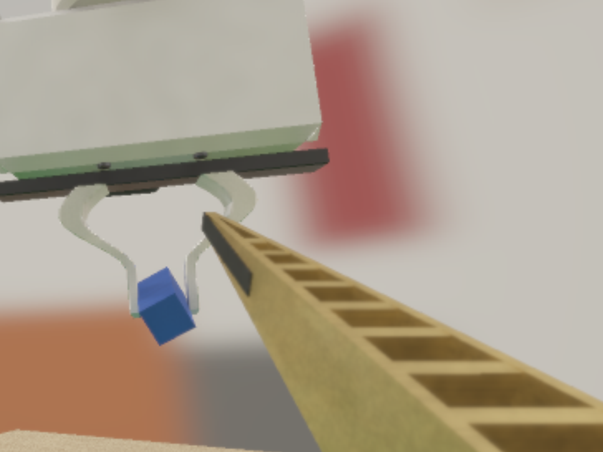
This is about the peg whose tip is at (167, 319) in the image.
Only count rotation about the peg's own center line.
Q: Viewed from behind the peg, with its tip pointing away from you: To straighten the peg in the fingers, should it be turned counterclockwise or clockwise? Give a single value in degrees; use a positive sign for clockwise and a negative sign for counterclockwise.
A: -26
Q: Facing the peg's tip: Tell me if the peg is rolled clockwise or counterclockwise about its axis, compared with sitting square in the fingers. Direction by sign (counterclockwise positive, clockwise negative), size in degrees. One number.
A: 26
